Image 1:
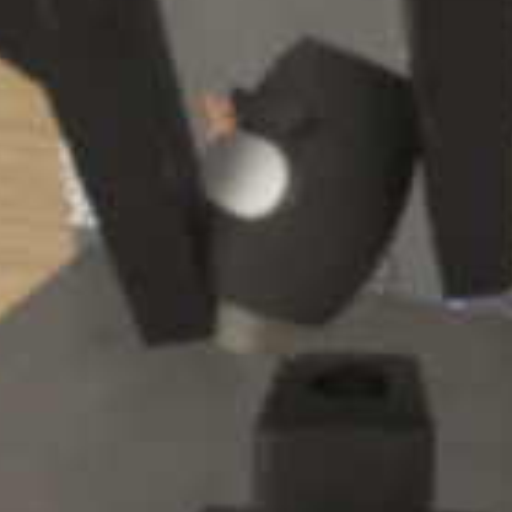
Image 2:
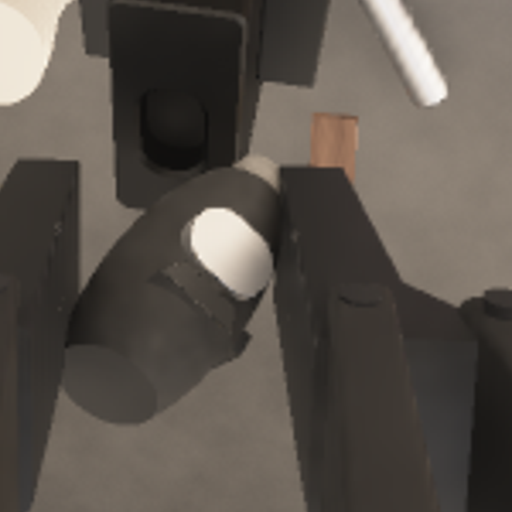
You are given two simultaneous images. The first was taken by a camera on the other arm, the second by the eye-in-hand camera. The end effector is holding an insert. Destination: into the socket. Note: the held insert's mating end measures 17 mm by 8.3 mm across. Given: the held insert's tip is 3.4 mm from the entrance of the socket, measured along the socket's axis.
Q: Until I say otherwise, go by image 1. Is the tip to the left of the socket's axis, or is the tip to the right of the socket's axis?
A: left
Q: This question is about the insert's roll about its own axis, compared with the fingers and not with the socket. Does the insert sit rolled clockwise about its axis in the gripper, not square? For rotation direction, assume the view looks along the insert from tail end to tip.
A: yes
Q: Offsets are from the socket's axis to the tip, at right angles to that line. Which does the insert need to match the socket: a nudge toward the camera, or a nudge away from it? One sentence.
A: It needs a nudge toward the camera.
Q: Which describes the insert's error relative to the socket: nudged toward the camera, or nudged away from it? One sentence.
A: It's nudged away from the camera.
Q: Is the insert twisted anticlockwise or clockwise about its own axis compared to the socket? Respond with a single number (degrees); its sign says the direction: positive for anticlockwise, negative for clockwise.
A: -30
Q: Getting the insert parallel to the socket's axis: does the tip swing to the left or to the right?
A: right
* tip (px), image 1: [253, 346]
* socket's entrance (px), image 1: [352, 380]
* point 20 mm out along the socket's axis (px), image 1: [355, 229]
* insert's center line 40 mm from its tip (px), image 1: [362, 66]
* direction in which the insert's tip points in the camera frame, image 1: [-0.36, 0.92, 0.16]
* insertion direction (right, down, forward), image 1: [-0.01, 0.99, 0.16]
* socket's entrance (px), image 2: [171, 135]
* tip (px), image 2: [251, 184]
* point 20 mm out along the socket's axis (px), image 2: [143, 236]
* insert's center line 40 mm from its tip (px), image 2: [106, 382]
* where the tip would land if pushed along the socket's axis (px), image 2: [254, 167]
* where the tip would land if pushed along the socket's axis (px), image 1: [253, 370]
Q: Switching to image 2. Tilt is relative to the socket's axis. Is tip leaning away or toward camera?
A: toward
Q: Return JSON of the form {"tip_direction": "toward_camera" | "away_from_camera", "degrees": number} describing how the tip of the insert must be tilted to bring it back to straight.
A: {"tip_direction": "away_from_camera", "degrees": 3}
